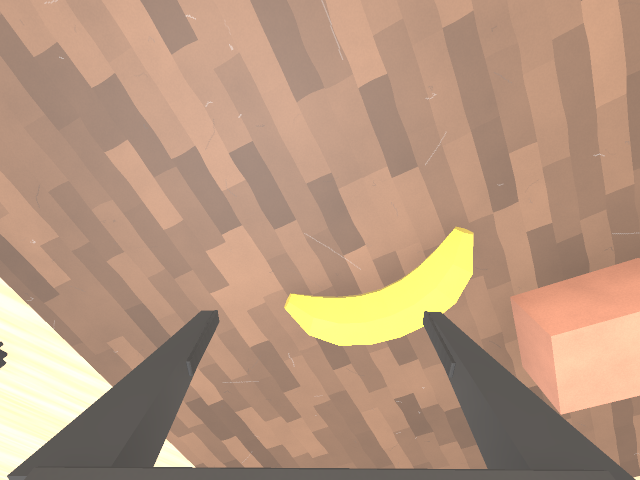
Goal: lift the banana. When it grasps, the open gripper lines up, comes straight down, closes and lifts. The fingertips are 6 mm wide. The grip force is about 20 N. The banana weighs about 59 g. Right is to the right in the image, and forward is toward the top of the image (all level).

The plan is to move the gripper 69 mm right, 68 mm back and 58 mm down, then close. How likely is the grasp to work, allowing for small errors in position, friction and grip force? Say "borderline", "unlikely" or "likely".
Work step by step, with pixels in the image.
Open fingertips: (370, 347) and (489, 348)
Their height above the table: 13 mm
Way in: clear.
Between the pads: nothing. They close 6 mm to the side of it.
Answer: unlikely

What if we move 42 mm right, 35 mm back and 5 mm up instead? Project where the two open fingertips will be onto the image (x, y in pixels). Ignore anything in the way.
(329, 395) and (519, 396)

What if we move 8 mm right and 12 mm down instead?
(247, 297) and (432, 298)

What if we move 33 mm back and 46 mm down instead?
(252, 313) and (389, 313)

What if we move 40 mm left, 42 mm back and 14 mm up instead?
(118, 428) and (315, 429)

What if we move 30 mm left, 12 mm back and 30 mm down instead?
(180, 298) and (338, 299)

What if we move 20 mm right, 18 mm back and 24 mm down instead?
(282, 316) and (444, 316)

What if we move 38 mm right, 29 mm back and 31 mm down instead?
(321, 324) and (471, 325)

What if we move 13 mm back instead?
(223, 344) and (418, 344)
